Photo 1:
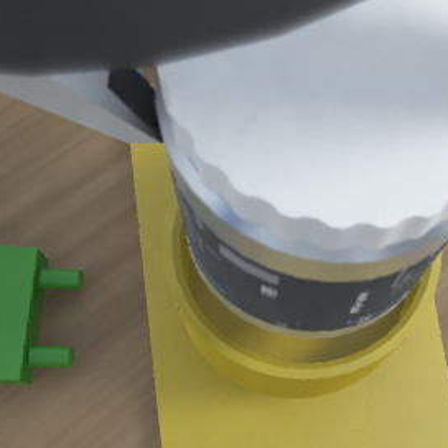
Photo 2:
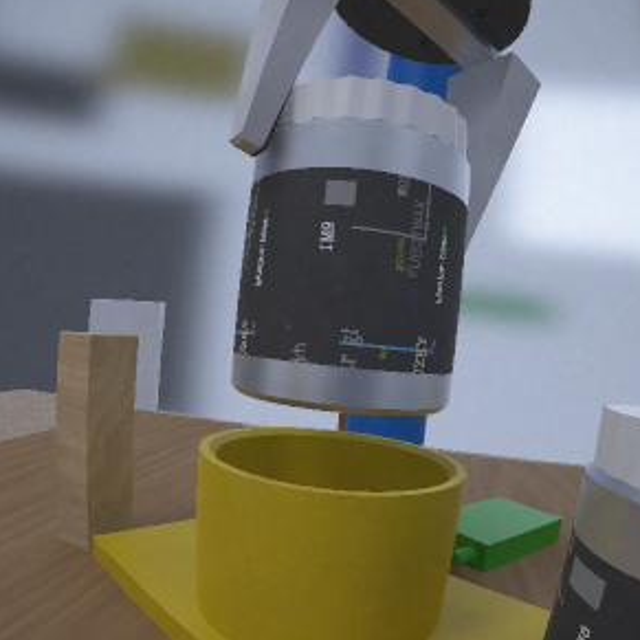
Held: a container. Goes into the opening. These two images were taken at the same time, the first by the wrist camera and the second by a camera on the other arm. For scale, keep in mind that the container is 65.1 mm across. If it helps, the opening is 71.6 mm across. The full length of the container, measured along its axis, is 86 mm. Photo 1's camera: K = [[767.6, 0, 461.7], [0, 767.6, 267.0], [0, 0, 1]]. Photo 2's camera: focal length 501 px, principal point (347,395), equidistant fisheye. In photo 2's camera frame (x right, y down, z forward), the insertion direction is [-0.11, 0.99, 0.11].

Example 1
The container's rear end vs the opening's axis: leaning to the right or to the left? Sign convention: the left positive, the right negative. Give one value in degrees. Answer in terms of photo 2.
0
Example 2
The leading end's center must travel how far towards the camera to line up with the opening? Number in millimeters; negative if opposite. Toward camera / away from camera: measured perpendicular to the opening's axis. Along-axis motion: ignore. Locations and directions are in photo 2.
0.1
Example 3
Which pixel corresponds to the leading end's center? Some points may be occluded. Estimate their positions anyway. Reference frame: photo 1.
(312,222)
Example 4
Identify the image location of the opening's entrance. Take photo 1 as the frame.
(308,241)
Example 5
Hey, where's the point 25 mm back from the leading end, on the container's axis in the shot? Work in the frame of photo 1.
(319,188)
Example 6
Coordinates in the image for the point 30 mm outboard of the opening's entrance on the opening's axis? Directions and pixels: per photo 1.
(315,206)
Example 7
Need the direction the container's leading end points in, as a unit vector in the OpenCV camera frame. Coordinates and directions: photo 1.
[-0.26, 0.27, 0.93]
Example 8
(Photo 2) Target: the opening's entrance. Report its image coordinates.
(333,453)
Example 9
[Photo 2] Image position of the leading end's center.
(339,397)
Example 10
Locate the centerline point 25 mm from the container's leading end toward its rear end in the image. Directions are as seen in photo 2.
(347,313)
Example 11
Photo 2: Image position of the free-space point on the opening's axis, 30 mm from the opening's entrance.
(343,355)
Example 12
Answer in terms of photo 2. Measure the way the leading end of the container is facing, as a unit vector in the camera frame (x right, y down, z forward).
[-0.10, 0.99, 0.12]
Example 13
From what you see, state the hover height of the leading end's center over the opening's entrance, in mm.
17.4
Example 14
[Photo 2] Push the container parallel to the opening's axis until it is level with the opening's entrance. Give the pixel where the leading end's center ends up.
(333,453)
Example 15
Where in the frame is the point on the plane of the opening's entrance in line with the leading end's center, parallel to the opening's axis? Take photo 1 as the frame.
(308,241)
